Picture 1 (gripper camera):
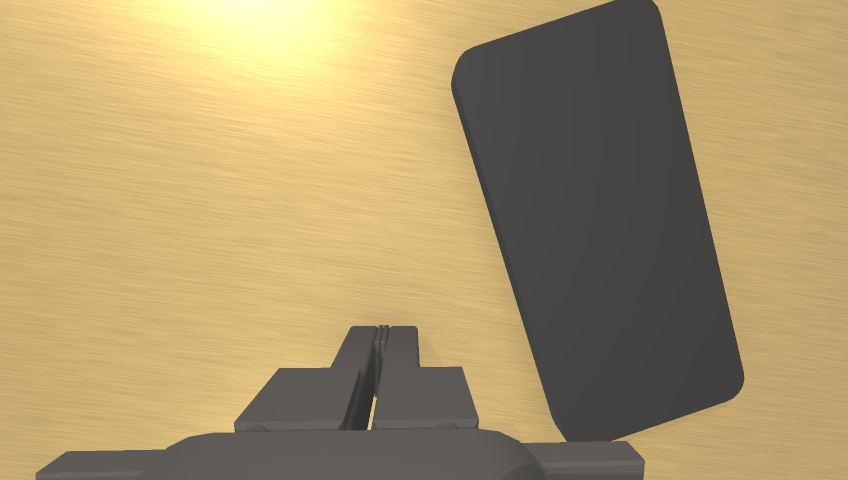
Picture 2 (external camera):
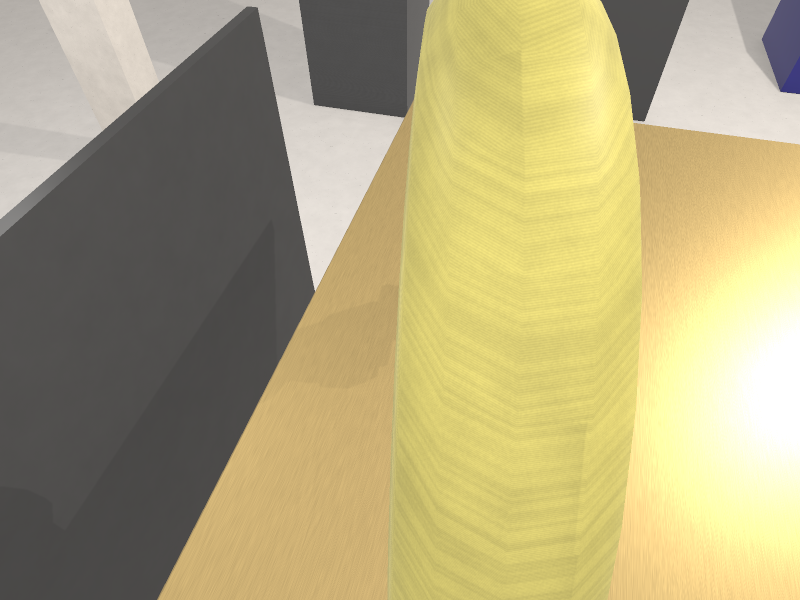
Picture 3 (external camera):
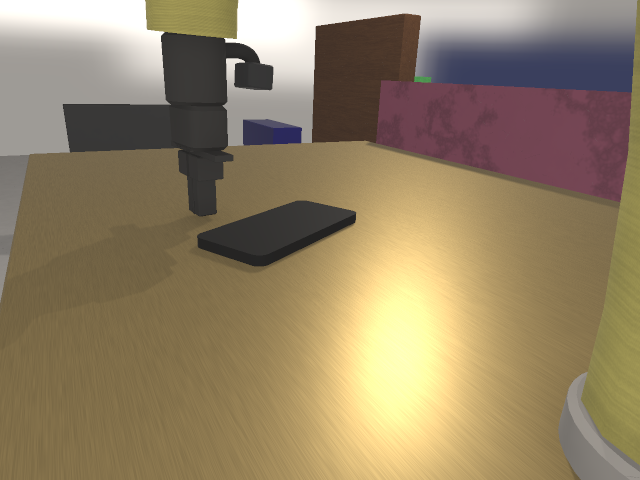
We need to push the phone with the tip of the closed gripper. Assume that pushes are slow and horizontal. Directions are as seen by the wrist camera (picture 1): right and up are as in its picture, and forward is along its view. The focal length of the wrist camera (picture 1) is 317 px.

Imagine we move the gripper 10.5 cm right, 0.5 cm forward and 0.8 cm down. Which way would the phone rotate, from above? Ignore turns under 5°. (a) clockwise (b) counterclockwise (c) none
b

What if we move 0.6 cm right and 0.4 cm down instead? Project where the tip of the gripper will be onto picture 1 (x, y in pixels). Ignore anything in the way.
(398, 359)

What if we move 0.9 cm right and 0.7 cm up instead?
(407, 331)

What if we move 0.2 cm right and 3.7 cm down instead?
(389, 442)

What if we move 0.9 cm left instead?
(361, 349)
